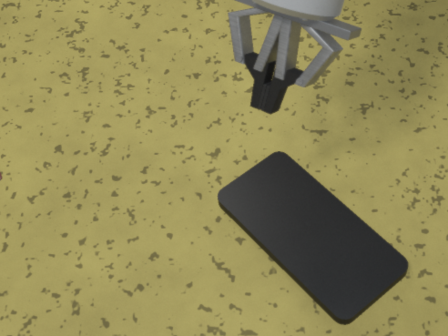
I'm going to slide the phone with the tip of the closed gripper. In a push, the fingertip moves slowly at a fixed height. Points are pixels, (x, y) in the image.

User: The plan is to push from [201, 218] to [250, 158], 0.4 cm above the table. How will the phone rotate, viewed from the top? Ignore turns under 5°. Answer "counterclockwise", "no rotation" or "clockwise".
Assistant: clockwise
